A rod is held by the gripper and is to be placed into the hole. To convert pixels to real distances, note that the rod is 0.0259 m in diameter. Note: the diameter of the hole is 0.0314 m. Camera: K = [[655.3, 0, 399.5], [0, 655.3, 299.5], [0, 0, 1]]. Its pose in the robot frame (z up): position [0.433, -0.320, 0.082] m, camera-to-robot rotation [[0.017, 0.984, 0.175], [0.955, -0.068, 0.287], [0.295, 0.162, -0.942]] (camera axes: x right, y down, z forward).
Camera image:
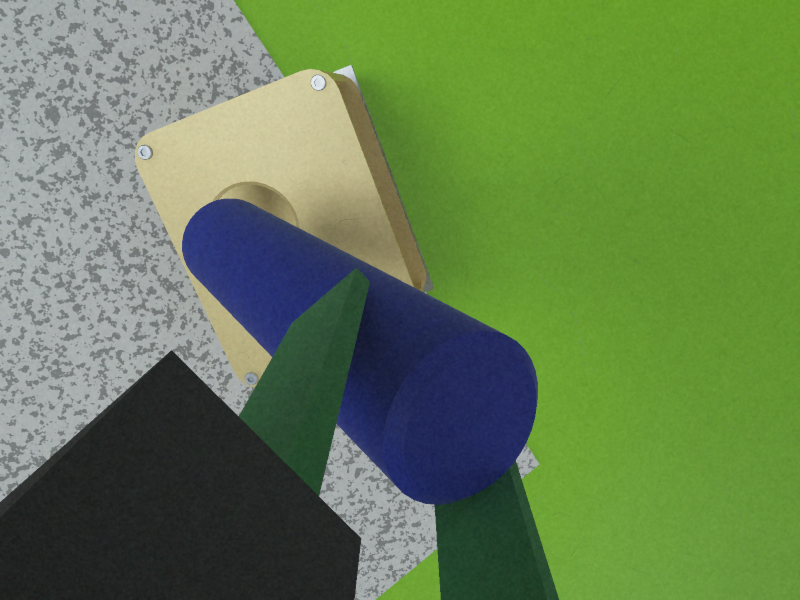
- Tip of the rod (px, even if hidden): [227, 243]
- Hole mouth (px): [252, 229]
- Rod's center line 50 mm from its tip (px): [293, 291]
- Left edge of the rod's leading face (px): [188, 248]
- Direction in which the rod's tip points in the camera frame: [-0.50, -0.28, 0.82]
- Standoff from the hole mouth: 50.5 mm
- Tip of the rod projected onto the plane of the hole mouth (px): [271, 212]
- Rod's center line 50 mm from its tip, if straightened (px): [154, 295]
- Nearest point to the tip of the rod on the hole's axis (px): [204, 264]
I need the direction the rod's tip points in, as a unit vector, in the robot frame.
[-0.14, -0.22, -0.96]
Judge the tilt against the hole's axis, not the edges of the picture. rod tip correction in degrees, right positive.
33.1
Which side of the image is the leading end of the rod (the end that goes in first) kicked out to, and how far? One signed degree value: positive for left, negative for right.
33.1°
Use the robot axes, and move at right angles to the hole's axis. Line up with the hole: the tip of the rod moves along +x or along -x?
+x
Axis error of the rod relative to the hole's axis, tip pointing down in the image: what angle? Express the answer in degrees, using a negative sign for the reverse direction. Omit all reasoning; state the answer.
-1.3
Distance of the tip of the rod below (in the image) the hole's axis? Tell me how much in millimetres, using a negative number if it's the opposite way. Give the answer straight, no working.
-6.2
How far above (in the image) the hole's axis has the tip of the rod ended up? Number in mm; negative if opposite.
6.2
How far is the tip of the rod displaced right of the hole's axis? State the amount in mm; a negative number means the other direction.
7.1
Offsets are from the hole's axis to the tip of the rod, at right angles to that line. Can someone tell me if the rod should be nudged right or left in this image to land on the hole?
It should be nudged left.
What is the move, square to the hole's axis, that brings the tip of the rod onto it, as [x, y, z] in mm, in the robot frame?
[6.0, -6.5, -3.2]
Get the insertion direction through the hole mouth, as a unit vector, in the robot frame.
[-0.13, 0.35, -0.93]
